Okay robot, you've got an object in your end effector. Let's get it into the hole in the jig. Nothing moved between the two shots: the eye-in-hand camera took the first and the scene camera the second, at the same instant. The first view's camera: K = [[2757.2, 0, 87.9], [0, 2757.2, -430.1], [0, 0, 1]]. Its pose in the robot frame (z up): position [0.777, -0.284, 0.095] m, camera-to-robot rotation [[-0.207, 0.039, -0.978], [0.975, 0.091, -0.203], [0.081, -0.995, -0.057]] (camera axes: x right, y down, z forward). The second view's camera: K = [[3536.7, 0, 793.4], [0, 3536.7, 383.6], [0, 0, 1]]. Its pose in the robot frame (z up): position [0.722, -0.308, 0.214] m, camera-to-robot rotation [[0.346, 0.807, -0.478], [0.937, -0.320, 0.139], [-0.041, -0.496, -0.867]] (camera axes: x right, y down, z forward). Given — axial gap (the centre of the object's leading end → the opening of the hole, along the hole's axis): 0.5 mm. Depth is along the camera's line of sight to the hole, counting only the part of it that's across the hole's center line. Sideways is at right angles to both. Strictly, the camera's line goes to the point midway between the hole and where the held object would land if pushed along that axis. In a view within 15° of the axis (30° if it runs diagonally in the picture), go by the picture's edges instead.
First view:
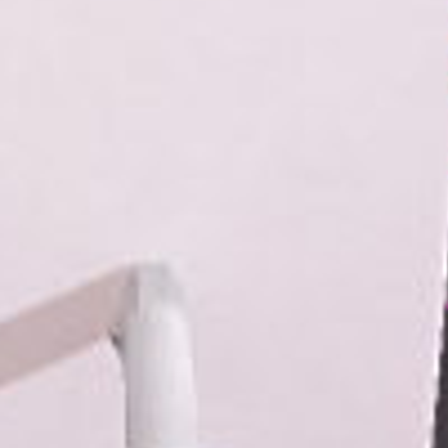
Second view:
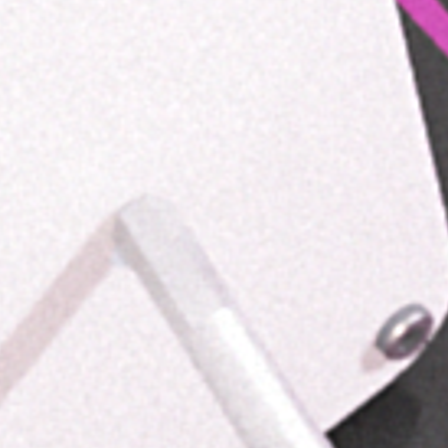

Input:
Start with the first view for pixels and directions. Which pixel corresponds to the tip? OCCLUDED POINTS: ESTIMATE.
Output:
(152, 287)
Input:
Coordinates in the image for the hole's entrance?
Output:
(141, 332)
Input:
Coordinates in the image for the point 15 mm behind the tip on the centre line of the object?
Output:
(157, 363)
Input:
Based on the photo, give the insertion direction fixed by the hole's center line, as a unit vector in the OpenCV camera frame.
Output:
[-0.17, -0.07, 0.98]
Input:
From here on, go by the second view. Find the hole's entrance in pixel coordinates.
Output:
(140, 242)
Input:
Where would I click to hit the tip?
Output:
(139, 214)
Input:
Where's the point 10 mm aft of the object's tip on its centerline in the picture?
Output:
(216, 335)
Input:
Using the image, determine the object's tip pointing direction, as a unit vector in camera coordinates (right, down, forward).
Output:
[-0.53, -0.72, 0.45]
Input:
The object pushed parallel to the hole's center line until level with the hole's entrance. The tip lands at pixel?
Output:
(134, 210)
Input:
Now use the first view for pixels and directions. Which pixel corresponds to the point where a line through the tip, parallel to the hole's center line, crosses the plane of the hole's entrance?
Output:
(151, 285)
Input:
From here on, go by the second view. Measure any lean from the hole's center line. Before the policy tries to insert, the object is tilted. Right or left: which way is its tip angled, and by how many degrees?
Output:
Right, 10 degrees
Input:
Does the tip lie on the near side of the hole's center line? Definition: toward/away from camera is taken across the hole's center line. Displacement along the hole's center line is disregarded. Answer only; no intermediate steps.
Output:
yes
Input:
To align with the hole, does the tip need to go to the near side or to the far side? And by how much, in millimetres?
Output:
far side, 3.0 mm
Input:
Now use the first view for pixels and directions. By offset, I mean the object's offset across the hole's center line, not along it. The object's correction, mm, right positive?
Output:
-2.1 mm
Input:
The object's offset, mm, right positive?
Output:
2.1 mm
